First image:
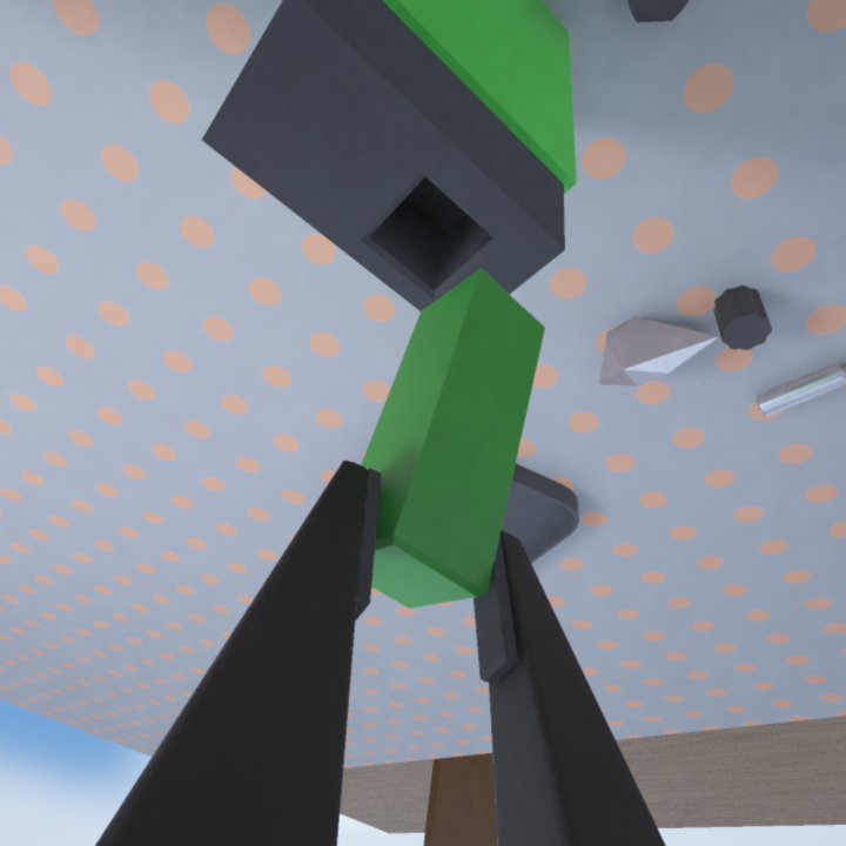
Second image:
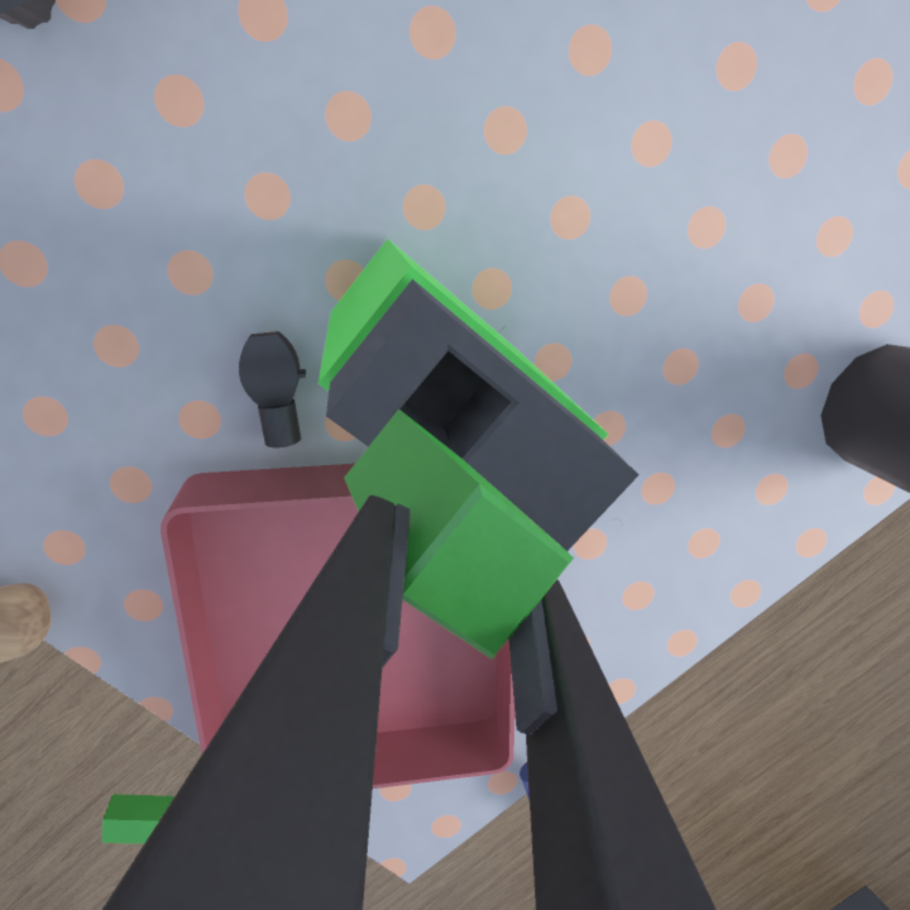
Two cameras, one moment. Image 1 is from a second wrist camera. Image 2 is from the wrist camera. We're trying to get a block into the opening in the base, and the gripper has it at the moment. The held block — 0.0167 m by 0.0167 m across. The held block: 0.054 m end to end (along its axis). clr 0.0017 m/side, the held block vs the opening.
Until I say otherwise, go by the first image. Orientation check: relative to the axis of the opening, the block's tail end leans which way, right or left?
Left
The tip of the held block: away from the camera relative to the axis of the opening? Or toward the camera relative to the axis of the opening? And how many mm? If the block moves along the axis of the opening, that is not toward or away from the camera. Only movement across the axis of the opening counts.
Toward, 4.1 mm
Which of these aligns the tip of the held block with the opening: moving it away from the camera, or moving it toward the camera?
Away
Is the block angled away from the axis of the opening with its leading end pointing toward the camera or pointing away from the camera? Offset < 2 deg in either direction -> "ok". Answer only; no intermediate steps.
Toward
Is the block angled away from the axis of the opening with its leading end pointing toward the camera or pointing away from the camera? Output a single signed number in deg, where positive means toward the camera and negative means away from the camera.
7
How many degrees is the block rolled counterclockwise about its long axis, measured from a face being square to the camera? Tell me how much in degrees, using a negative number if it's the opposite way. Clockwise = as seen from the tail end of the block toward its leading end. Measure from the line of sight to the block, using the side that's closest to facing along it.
-32
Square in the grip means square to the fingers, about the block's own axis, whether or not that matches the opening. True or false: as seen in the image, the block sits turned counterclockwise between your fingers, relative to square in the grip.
False
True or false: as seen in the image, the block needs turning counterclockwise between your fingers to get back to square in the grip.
True
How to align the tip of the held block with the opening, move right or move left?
Left
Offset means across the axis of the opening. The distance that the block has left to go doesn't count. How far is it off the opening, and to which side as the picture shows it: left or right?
13.5 mm to the right
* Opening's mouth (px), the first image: (429, 240)
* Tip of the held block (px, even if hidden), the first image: (482, 316)
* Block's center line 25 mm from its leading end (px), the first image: (451, 419)
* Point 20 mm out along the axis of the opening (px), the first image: (416, 292)
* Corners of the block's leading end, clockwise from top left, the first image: (428, 309), (482, 270), (539, 323), (482, 355)
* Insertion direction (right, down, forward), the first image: [0.14, -0.72, 0.68]
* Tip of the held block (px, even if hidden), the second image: (404, 467)
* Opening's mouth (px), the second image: (453, 410)
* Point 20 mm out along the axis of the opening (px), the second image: (467, 438)
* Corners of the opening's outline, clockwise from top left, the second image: (448, 351), (512, 403), (458, 465), (394, 417)
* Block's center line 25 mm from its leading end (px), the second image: (433, 506)
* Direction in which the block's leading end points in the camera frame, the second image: [-0.26, -0.23, 0.94]
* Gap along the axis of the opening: 28.8 mm
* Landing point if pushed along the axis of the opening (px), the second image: (395, 422)
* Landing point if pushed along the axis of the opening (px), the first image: (492, 235)
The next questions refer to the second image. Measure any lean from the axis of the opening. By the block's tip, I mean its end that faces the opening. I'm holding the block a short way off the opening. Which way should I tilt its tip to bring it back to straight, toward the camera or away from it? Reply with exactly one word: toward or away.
toward
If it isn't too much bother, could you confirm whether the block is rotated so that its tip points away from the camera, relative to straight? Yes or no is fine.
Yes
